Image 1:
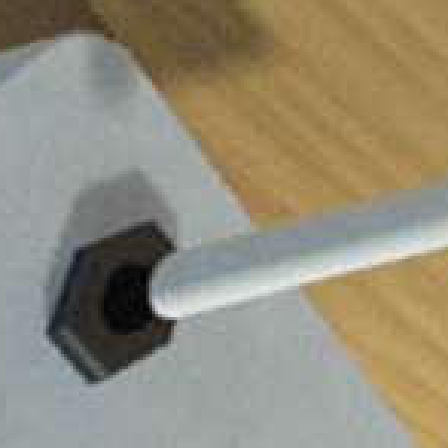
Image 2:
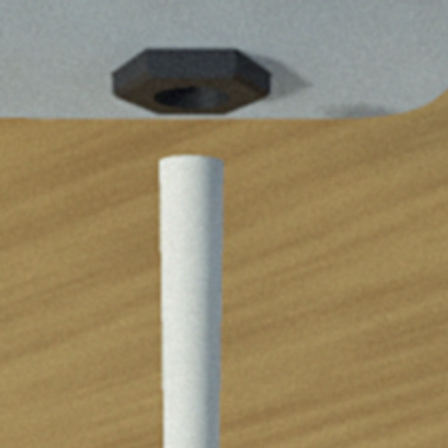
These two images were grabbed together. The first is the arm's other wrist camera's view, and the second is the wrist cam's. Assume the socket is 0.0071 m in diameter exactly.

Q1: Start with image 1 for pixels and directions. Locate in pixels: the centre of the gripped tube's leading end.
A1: [177, 283]
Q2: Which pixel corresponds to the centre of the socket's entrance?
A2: [133, 295]
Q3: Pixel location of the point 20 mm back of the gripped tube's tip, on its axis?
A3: [350, 236]
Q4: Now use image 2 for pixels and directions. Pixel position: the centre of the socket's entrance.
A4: [191, 98]
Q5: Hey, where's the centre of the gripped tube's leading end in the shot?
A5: [192, 162]
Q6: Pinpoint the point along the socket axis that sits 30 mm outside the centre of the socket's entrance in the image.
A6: [191, 419]
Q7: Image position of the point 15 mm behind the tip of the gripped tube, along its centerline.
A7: [192, 325]
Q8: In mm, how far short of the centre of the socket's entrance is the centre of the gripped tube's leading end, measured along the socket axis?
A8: 5.2 mm
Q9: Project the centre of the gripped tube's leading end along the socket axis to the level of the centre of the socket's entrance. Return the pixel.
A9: [192, 98]
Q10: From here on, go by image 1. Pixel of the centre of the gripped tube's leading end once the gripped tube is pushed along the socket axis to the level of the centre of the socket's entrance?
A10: [133, 294]
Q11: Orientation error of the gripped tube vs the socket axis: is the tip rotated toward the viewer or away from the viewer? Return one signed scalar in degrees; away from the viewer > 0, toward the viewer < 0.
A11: 0
